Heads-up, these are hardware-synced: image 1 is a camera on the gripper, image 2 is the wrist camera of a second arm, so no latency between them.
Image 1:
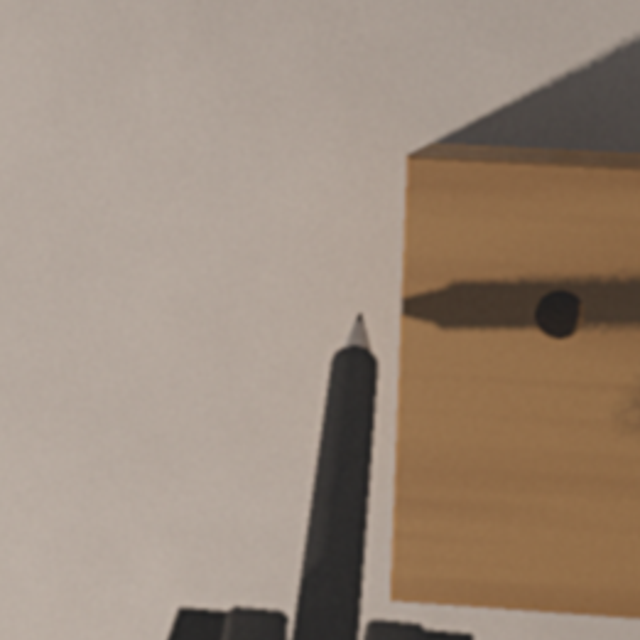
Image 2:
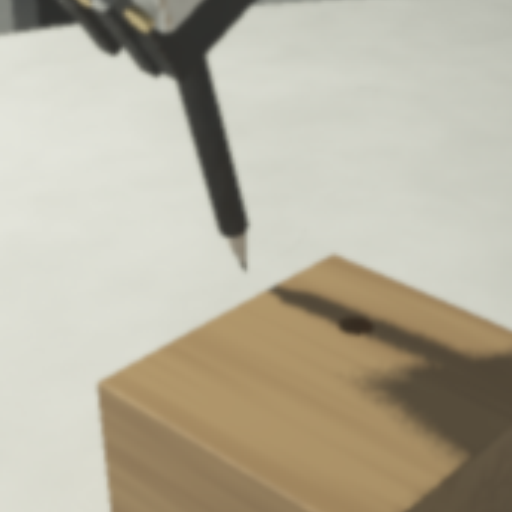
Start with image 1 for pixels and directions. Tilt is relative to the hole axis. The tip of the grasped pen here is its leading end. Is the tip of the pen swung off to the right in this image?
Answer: No.
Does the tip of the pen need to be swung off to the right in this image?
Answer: Yes.
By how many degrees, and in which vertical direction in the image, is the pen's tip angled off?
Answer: 19.8° up
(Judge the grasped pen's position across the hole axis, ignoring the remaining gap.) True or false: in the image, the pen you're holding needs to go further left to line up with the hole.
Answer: False
